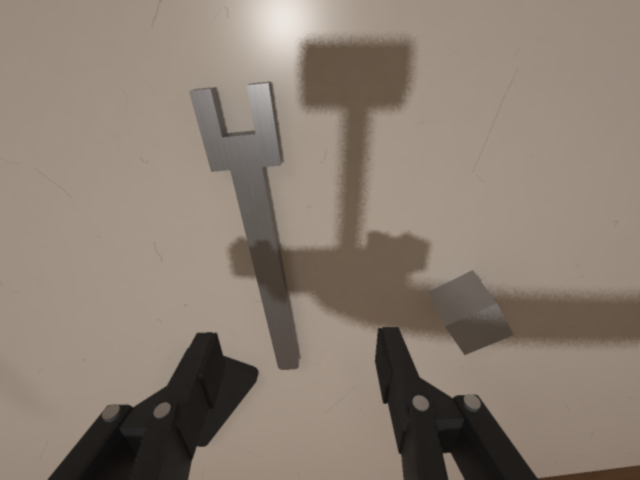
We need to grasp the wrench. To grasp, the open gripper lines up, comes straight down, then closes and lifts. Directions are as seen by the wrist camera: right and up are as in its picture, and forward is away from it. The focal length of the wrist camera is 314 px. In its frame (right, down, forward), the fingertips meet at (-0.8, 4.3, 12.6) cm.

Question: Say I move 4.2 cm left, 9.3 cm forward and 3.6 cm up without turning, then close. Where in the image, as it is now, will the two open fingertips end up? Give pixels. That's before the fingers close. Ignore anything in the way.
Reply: (203, 251) and (292, 249)

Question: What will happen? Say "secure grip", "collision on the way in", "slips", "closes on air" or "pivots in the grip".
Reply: secure grip

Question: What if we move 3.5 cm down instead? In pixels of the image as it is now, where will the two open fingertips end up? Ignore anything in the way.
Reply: (222, 437) and (375, 432)

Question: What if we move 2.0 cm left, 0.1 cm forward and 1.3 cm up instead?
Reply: (174, 316) and (327, 312)

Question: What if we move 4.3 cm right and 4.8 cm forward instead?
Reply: (327, 319) and (438, 315)

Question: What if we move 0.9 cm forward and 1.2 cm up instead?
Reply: (228, 314) and (372, 310)
